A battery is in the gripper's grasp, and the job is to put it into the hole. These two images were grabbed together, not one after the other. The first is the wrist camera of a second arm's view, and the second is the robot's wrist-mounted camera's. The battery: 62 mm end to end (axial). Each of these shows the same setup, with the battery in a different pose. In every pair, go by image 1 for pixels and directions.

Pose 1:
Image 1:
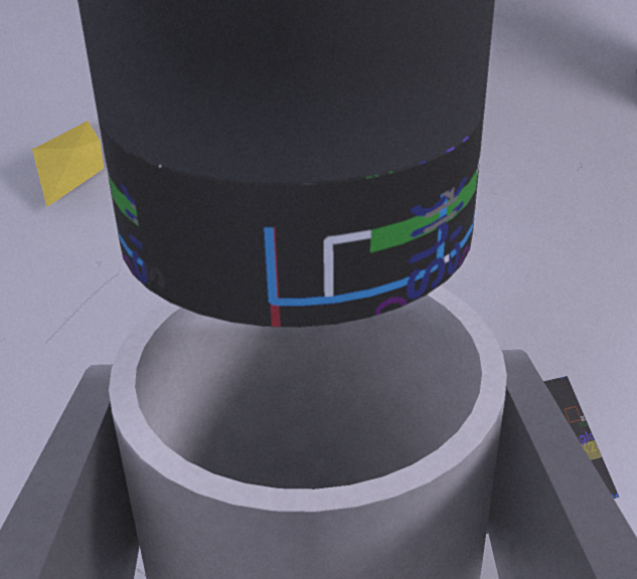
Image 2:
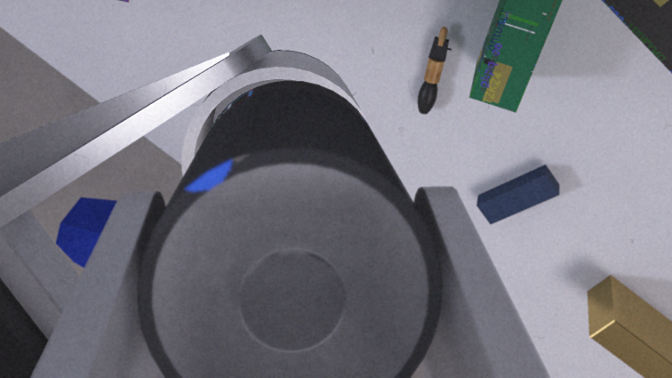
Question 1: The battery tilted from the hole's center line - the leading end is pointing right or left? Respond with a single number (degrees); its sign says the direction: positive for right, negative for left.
0

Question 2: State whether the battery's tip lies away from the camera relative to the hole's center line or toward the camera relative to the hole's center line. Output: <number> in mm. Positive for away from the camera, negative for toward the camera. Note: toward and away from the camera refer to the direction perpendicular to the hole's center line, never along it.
3

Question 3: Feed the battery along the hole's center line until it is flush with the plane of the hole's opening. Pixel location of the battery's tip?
(303, 342)

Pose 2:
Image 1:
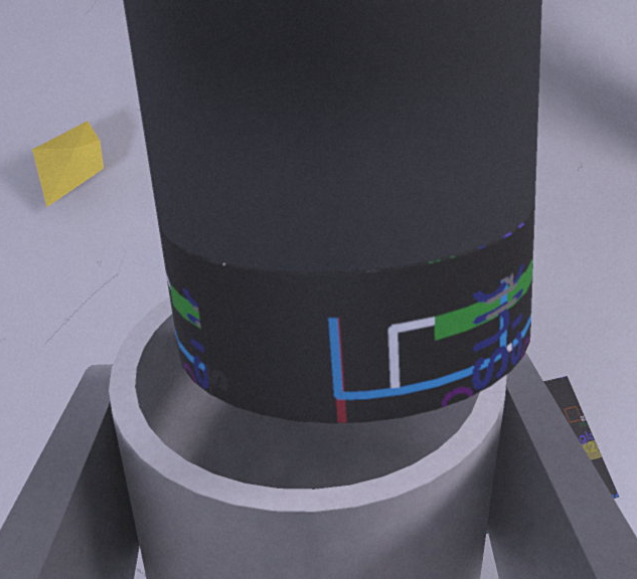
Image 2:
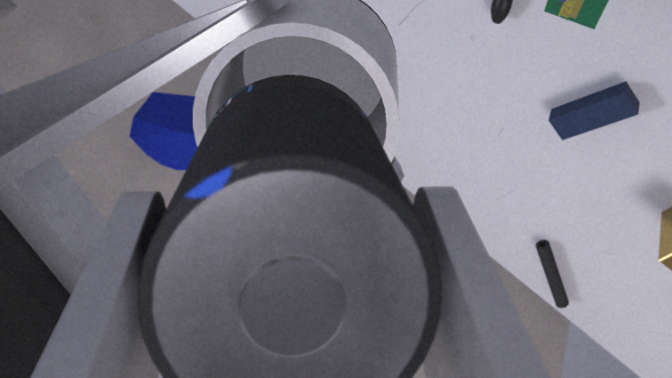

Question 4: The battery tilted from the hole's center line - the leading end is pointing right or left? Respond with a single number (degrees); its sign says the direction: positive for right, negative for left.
3

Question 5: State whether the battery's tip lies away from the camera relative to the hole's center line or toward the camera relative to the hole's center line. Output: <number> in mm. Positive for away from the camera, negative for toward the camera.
-3

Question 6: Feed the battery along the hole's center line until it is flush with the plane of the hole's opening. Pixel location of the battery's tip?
(354, 378)

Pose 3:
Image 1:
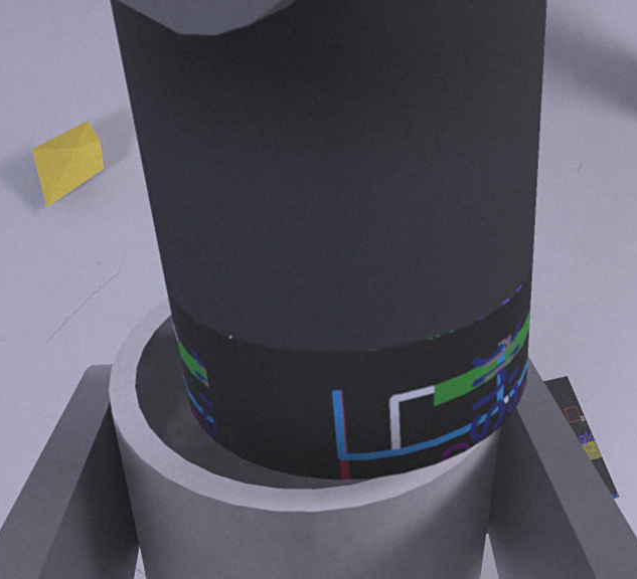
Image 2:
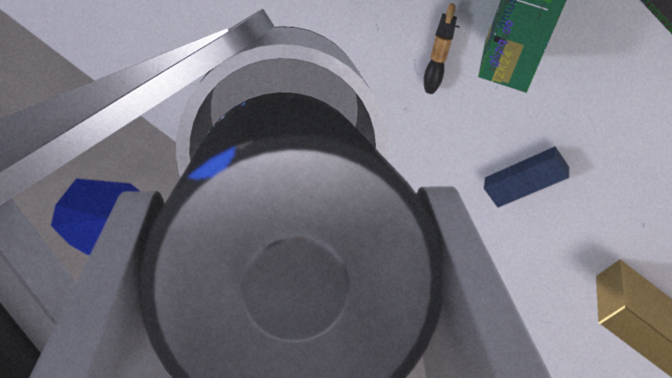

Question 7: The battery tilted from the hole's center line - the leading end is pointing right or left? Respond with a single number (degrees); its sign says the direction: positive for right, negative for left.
3

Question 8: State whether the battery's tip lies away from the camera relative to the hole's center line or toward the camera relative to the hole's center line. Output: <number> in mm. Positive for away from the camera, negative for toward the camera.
-3

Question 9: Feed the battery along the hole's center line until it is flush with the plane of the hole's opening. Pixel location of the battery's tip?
(357, 377)
